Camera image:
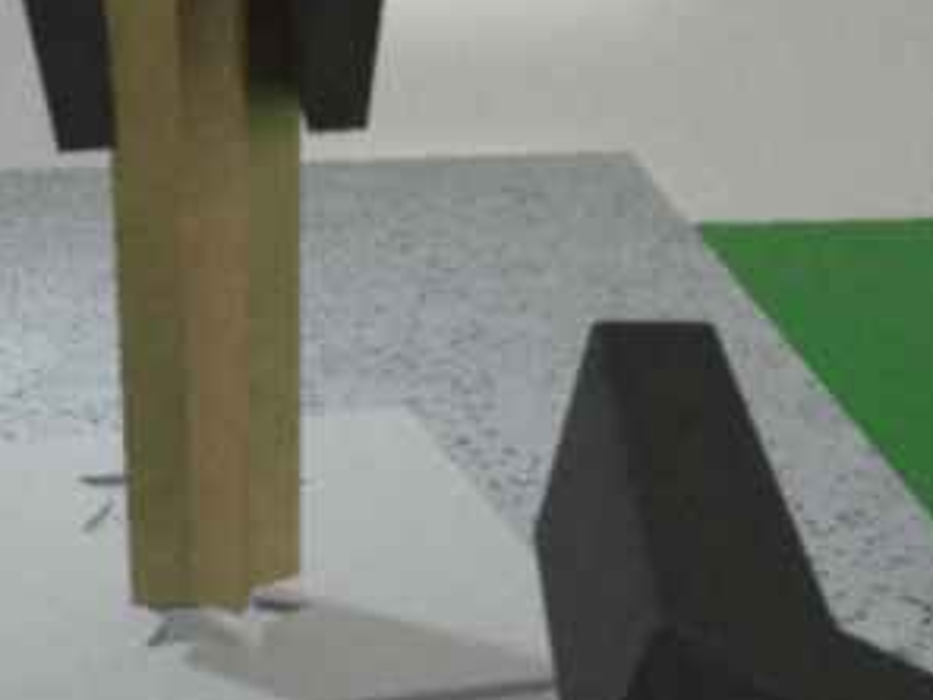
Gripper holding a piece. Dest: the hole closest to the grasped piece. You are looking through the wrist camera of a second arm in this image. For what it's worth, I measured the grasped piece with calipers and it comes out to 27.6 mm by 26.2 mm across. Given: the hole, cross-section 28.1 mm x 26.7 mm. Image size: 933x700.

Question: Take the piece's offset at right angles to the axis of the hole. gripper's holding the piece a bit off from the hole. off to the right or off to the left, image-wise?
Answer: to the left

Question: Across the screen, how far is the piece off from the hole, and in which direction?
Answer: 1 mm to the left

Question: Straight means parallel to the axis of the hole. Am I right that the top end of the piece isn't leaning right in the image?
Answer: No

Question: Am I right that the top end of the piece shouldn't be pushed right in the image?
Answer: Yes

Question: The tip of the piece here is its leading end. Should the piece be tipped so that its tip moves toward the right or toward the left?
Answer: Its tip should move toward the right.
